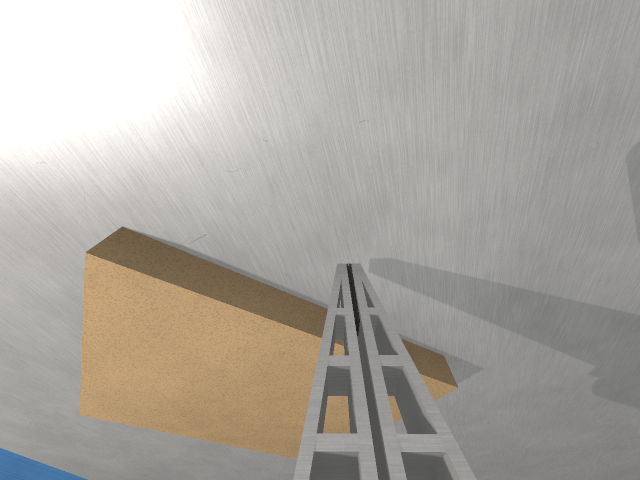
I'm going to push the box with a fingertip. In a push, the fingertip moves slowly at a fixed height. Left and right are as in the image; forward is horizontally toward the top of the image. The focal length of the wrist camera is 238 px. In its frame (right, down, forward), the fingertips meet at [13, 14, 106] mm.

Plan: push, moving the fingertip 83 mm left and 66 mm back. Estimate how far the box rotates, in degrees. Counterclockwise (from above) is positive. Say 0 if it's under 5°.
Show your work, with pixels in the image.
The push goes from [348, 270] to [203, 353].
In the image, it goes mostly left.
The center of mass is at [255, 386].
The push's line passes above the center of mass.
Pushing left, above the center of mass, turns it counterclockwise.
Answer: 22
